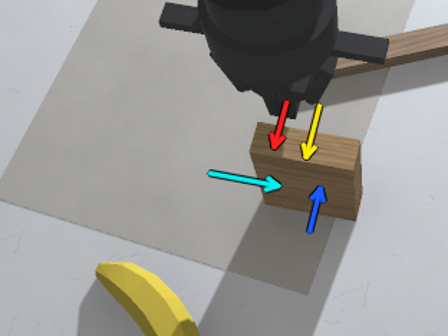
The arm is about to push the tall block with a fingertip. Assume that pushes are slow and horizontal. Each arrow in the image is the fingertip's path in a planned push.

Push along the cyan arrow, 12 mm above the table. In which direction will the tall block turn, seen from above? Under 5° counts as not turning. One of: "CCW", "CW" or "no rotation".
no rotation
